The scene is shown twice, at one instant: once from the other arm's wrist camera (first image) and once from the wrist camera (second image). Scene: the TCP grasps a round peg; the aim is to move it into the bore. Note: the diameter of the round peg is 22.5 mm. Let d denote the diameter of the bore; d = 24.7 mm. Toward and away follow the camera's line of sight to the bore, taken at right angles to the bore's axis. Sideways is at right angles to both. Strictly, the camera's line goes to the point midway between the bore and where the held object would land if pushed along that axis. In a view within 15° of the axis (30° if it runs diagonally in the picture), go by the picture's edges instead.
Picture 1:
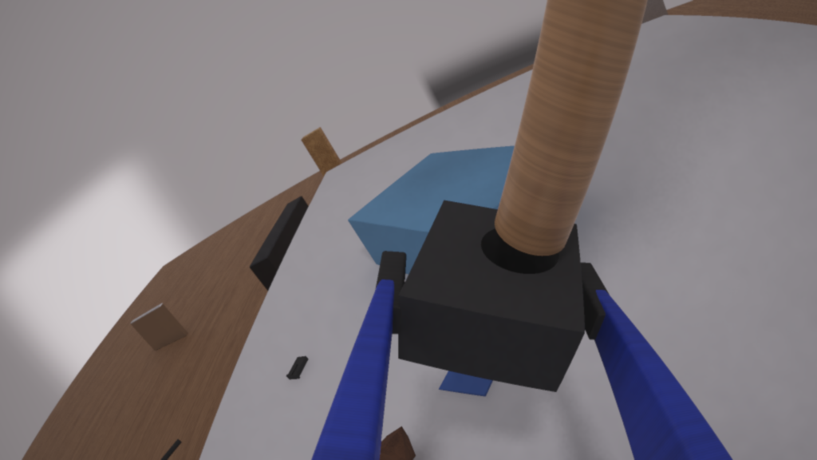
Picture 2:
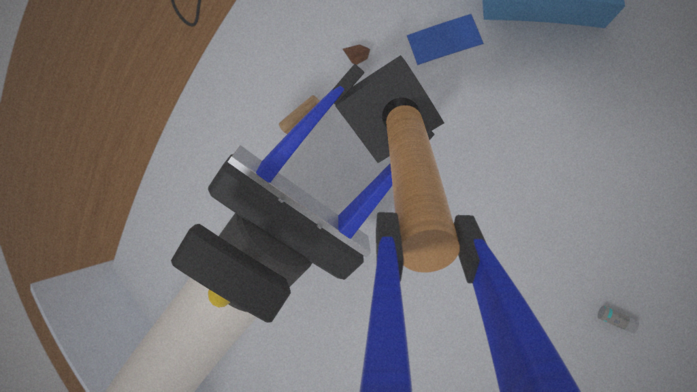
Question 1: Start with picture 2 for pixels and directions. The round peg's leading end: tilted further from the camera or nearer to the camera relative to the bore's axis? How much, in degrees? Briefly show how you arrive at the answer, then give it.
If it were straight, the round peg would be seen about 19° from end-on
It's seen about 25° from end-on
Its back end leans 25 - 19 = 6° further from the camera, so its leading end points nearer to the camera
Answer: Nearer, 6°

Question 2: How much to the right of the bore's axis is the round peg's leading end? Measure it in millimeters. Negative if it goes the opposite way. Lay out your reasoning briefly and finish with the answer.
Leading end at [404, 122], bore at [401, 116]
Gap along the axis ≈ 7.1 mm
Pushed straight in, it lands at [403, 118]
Its miss has a component of 1.1 px to the right
Scale that way ≈ 1.56 px/mm
Offset = 1.1 / 1.56 = 0.7 mm
Answer: +0.7

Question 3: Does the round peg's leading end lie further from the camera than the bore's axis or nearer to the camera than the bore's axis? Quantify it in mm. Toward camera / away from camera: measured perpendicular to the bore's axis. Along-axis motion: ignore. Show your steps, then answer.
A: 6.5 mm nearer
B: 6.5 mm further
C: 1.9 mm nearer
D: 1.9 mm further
Picture 2: leading end at [404, 122], bore at [401, 116]
Picture 1: leading end at [531, 229], bore at [520, 248]
Let g be the gap along the axis, d the offset away from picture 2's camera, and s the offset to the right in picture 2
s ≈ 0.7 mm
In picture 2 it looks 4.0 mm out along the axis: 0.31 g + 0.95 d = 4.0
In picture 1 it looks 6.0 mm out along the axis: 0.83 g - 0.12 d + 0.55 s = 6.0
Solving: g = 7.0 mm, d = 1.9 mm
Answer: D

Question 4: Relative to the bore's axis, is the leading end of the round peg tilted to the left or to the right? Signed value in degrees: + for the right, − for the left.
+3
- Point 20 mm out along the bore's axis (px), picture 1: [532, 190]
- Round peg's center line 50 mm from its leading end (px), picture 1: [580, 67]
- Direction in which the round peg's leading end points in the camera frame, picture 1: [-0.09, 0.77, 0.63]
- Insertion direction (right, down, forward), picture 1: [-0.02, 0.83, 0.56]
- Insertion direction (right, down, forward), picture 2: [0.05, -0.51, 0.86]
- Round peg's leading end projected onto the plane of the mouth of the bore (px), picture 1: [526, 249]

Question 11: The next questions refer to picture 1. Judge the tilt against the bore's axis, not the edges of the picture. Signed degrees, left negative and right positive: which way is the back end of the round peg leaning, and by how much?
+6°

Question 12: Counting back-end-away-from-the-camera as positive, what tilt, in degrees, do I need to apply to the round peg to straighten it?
4 degrees

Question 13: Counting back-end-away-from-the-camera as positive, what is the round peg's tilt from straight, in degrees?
-4 degrees
